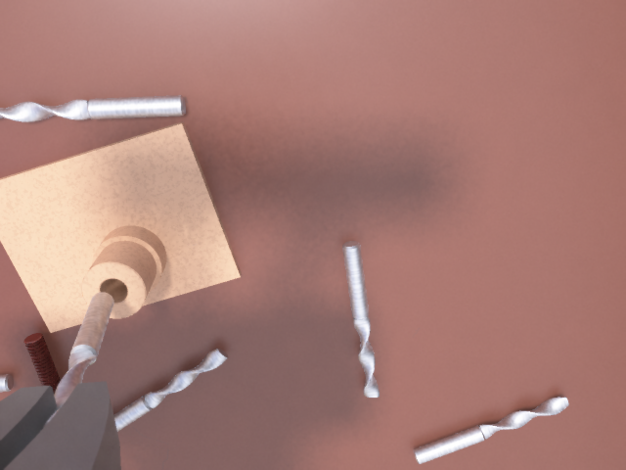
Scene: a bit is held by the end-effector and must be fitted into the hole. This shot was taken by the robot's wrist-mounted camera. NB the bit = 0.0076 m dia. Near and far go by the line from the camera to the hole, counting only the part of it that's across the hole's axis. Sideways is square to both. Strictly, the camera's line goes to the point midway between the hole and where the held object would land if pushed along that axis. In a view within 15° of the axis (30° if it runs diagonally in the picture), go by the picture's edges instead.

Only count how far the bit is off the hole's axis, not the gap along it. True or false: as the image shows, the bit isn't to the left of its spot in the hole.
False

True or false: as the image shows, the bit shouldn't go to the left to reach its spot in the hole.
True

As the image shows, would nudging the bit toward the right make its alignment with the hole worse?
No

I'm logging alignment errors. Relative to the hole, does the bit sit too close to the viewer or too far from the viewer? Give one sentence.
It sits too far from the viewer.

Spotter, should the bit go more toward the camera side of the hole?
Yes

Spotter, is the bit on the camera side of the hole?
No

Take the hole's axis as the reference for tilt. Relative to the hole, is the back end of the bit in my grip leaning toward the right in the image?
Yes

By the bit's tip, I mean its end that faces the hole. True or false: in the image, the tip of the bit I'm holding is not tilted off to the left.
False

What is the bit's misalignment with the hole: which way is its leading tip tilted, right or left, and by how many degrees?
Left, 5 degrees
